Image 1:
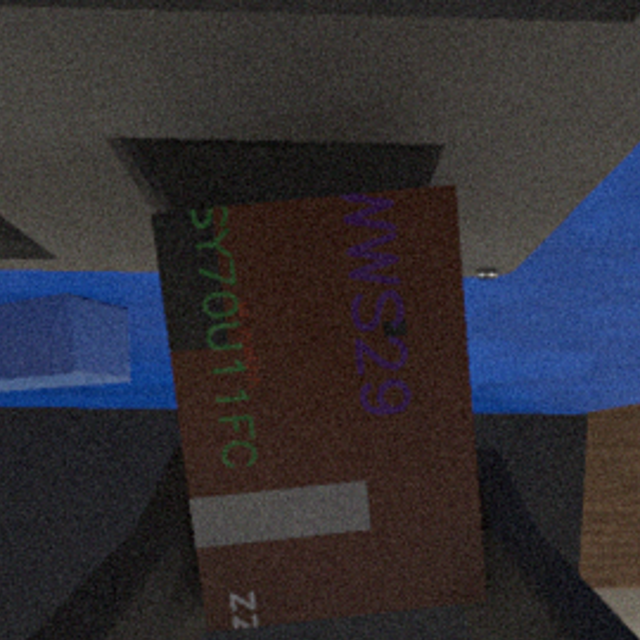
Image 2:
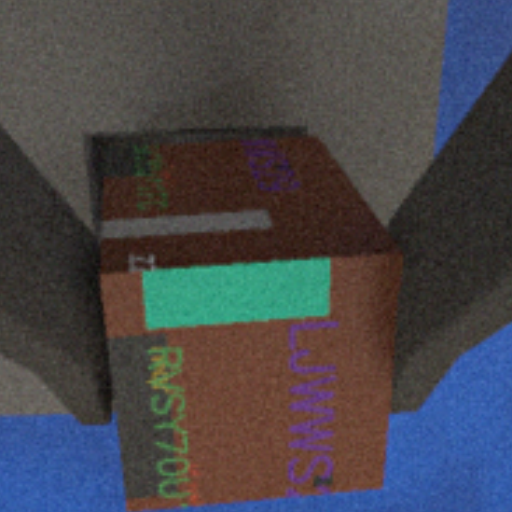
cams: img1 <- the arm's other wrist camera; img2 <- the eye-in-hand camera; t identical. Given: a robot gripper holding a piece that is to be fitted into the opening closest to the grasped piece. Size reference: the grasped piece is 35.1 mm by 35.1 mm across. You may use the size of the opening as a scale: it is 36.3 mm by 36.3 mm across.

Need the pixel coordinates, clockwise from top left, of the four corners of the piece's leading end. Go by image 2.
[105, 147], [317, 135], [312, 321], [124, 336]

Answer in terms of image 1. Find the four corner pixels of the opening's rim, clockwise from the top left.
[114, 141], [435, 147], [401, 244], [179, 240]

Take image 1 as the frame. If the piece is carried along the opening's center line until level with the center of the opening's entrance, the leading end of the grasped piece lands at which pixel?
[307, 199]

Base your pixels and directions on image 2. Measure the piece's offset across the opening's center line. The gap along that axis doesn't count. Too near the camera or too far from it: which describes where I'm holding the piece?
Too near the camera.

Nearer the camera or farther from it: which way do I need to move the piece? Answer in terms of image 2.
Farther from it.

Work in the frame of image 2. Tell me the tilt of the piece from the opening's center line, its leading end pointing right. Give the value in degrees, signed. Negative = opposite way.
-6

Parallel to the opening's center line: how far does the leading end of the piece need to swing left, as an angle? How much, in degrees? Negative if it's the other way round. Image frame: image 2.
-6

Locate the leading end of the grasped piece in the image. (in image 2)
[216, 241]

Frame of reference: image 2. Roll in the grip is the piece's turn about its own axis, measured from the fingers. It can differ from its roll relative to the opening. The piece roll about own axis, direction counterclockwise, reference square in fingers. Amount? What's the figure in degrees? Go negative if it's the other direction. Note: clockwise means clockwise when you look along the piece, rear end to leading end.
-1

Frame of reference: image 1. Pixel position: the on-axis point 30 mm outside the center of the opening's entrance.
[286, 423]

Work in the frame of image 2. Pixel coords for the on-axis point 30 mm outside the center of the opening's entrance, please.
[194, 310]

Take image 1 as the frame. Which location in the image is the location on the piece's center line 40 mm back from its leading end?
[337, 532]

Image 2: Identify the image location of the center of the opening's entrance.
[199, 234]

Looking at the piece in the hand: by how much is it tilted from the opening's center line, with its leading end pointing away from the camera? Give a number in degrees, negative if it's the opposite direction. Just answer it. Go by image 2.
0

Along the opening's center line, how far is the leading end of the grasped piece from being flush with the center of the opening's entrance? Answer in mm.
6 mm

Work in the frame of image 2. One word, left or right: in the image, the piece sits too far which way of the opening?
right

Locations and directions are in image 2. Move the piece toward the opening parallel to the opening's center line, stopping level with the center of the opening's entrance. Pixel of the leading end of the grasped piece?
[216, 228]

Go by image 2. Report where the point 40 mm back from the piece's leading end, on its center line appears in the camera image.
[246, 356]

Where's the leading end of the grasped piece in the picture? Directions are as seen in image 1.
[307, 244]

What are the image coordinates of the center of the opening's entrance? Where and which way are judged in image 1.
[285, 202]

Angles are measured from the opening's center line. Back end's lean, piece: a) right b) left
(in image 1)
a

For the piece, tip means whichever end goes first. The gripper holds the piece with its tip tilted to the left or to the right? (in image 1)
The tip is tilted to the left.
